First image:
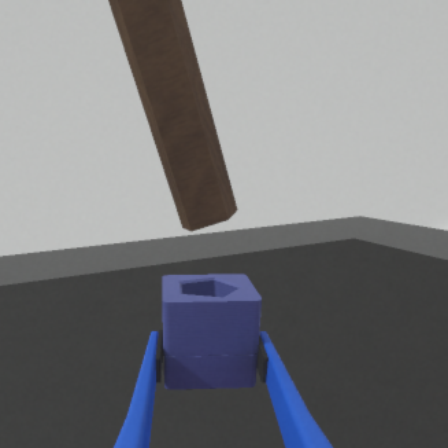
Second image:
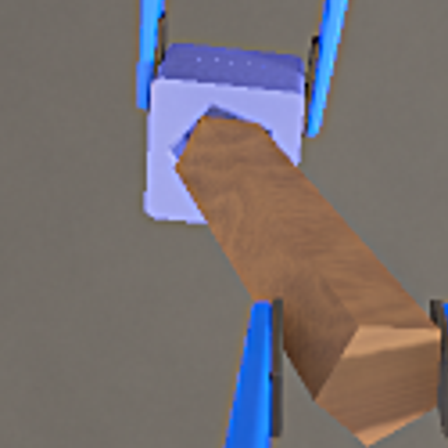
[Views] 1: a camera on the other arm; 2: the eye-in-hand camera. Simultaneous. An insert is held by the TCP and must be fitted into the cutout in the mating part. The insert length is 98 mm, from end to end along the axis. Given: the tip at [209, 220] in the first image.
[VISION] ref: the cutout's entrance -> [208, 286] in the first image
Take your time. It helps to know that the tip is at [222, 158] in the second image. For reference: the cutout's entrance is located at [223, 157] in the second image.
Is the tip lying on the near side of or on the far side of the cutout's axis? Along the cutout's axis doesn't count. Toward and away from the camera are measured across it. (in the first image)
Near side
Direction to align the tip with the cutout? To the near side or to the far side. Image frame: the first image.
Far side
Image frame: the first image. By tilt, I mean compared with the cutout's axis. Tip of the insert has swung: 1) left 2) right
2
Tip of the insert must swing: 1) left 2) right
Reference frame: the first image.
1
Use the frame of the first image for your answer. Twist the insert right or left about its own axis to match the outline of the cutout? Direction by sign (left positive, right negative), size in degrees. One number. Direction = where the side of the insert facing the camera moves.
12
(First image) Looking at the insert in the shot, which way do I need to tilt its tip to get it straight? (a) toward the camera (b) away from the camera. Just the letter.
a
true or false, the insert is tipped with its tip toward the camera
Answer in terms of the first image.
false
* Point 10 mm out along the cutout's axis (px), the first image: [208, 263]
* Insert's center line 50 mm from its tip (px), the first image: [164, 70]
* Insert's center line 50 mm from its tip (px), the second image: [289, 250]
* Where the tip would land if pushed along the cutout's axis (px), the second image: [229, 121]
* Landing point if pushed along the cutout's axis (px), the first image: [208, 294]
